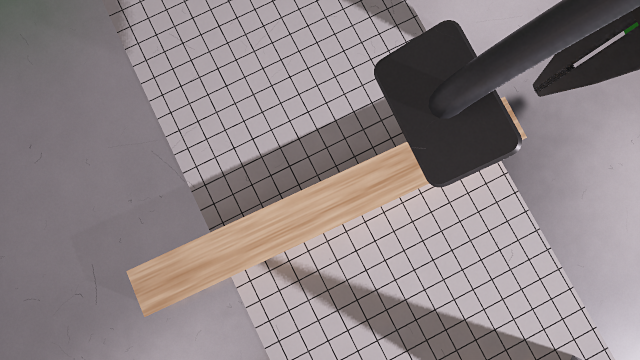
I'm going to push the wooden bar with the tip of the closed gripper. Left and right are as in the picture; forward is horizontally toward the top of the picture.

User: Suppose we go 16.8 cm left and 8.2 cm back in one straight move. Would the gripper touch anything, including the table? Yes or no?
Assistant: Yes
